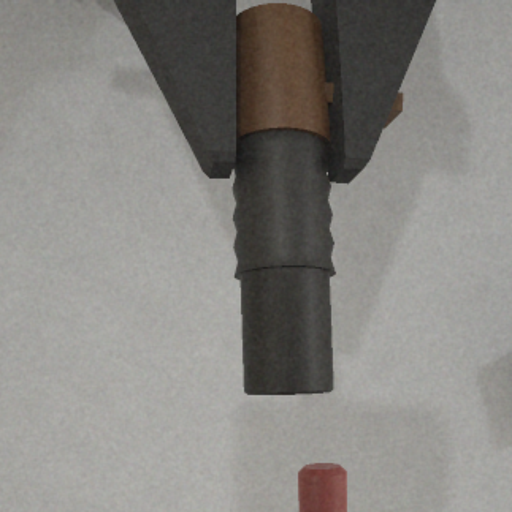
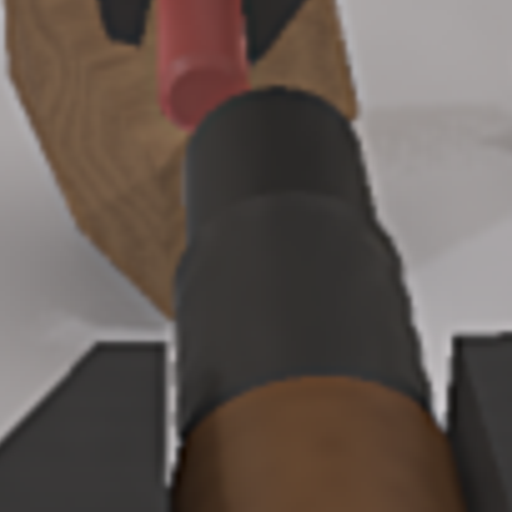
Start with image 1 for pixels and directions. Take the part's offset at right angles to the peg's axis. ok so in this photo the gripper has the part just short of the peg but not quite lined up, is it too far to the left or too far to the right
too far to the left
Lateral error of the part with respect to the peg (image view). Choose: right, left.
Left
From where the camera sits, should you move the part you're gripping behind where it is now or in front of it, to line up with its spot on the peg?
Behind
